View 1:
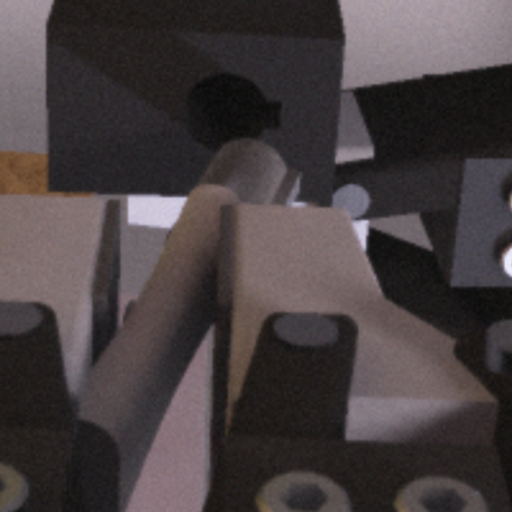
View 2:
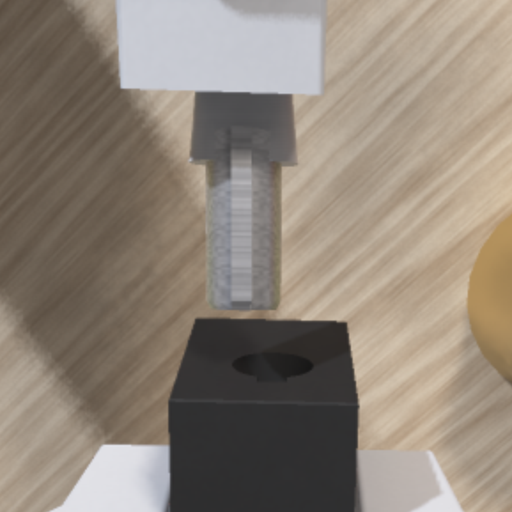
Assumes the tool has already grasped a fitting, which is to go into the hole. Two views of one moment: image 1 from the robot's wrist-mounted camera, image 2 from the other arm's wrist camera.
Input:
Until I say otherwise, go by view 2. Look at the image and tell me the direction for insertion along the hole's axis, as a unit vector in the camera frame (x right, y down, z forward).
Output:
[-0.04, 0.93, 0.36]

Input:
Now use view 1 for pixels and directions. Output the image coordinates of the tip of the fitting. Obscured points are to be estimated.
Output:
(251, 170)

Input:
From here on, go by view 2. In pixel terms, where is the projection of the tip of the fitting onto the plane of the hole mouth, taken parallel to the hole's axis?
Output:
(243, 372)

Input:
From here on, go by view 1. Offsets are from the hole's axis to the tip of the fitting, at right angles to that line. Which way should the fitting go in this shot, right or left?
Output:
It should go left.

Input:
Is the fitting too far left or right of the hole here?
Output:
right

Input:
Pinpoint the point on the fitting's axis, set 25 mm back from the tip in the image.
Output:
(184, 293)

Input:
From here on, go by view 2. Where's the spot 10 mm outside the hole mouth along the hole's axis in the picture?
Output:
(274, 275)

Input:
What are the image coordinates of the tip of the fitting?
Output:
(243, 309)

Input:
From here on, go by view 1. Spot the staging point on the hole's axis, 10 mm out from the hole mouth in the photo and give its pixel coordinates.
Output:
(225, 154)

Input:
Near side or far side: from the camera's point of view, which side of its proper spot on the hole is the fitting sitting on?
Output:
Far side

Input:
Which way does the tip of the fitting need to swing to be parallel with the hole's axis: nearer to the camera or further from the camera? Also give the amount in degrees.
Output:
0°

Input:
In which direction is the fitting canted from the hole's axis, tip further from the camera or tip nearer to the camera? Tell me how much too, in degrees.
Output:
0°

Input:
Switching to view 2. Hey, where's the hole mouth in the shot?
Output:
(272, 364)

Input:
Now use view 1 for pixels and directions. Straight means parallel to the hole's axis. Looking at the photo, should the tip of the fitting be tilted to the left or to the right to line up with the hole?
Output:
To the left.

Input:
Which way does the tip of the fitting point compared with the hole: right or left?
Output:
Right

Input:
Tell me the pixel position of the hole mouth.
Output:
(225, 113)

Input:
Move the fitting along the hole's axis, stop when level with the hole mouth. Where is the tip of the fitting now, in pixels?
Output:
(250, 141)

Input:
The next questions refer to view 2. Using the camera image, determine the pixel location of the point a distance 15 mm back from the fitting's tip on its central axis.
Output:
(243, 162)
